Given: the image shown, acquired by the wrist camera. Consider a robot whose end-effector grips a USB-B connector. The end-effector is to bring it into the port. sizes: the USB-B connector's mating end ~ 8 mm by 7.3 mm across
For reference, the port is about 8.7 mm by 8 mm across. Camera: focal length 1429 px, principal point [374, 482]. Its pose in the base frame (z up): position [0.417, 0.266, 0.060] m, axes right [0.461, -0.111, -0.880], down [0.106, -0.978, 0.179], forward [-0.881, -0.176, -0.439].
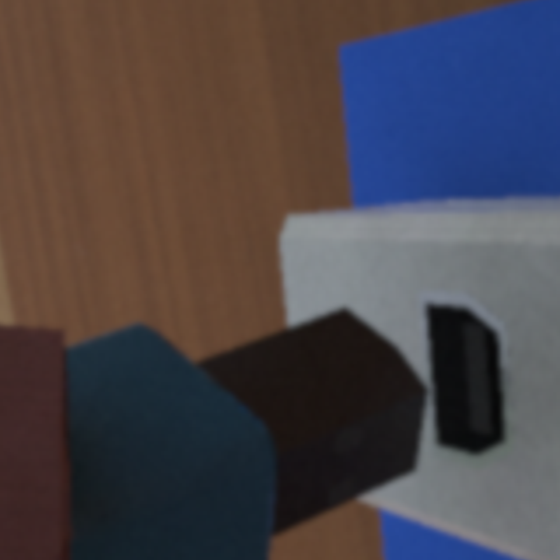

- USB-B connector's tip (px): [383, 396]
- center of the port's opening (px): [465, 380]
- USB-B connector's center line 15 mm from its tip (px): [156, 491]
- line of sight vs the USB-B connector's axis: 56°
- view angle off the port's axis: 60°
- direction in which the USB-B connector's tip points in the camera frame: [0.77, -0.35, 0.54]
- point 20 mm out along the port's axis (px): [136, 437]
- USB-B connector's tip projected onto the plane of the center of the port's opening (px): [465, 381]
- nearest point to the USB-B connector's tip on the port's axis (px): [383, 395]
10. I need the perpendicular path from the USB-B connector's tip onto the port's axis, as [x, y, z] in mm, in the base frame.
[0.0, 0.0, 0.0]
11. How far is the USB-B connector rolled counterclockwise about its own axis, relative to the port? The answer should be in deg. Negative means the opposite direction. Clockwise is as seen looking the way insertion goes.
-29
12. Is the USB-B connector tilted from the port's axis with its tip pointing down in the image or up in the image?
up
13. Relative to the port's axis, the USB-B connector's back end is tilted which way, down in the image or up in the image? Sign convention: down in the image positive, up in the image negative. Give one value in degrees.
11
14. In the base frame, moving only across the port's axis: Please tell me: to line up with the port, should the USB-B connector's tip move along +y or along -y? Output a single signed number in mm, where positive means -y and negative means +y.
0.0
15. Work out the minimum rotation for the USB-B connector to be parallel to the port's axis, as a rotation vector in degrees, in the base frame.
[-10, -9, 0]
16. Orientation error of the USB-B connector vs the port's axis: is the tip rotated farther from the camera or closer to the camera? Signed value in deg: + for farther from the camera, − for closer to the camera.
8
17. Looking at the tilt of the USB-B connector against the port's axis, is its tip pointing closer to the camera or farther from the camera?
farther
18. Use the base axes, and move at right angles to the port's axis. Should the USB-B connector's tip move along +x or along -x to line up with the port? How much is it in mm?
0.0 mm
